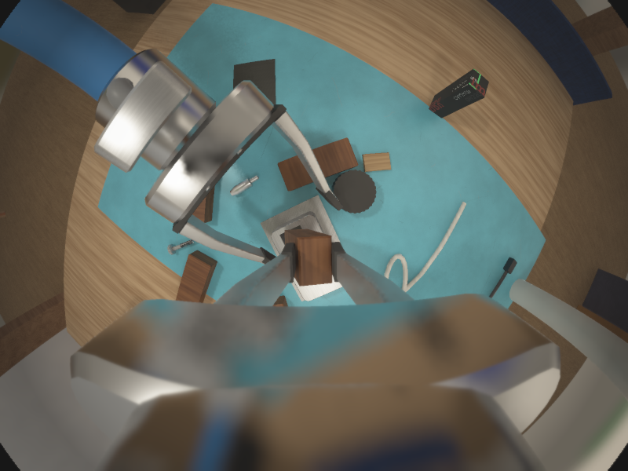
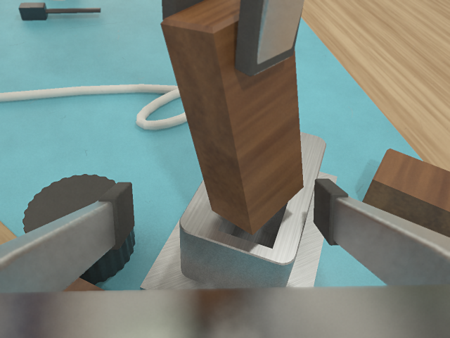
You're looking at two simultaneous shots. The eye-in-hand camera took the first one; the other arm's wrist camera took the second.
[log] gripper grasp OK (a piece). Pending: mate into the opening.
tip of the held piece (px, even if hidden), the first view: [296, 245]
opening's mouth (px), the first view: [296, 244]
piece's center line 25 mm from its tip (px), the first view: [300, 249]
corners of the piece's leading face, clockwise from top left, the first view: [285, 231], [306, 230], [307, 260], [286, 261]
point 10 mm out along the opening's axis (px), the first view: [296, 246]
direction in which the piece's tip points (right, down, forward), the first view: [-0.23, -0.09, 0.97]
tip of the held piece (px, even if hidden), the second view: [258, 200]
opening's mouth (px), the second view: [256, 210]
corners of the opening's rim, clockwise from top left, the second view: [243, 177], [291, 192], [272, 248], [217, 230]
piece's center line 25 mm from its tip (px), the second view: [250, 154]
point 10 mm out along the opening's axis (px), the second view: [259, 195]
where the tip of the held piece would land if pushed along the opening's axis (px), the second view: [256, 210]
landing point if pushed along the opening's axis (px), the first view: [296, 244]
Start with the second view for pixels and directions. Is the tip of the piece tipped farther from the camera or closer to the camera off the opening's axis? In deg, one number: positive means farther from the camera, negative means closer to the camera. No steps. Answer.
-2
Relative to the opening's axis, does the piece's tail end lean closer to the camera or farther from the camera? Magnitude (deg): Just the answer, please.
2° farther
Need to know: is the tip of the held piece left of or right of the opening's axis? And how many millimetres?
0.0 mm
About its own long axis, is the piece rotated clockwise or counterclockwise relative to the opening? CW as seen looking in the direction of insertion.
clockwise
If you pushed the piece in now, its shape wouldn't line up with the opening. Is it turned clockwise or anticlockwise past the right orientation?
It's turned clockwise past it.
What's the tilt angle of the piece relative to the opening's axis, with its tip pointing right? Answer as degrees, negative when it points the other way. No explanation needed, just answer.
14
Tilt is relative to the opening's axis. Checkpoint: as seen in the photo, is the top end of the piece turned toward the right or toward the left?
left
